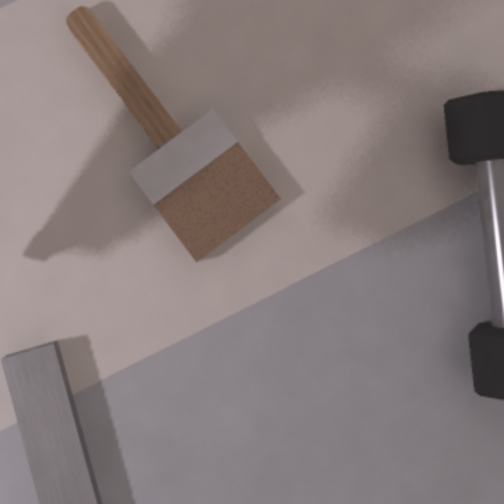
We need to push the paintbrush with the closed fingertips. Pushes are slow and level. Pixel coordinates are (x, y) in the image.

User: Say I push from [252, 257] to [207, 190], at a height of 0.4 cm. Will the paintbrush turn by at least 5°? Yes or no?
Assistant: No
